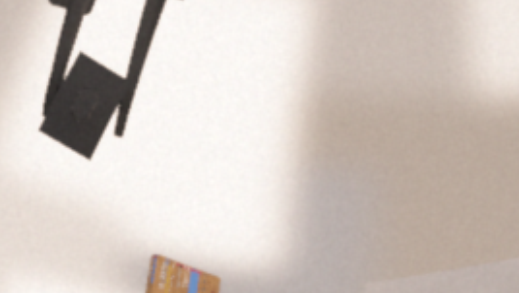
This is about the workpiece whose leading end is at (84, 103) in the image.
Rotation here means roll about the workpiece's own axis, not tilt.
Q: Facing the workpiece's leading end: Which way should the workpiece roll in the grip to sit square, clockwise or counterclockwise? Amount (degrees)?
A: 15° counterclockwise
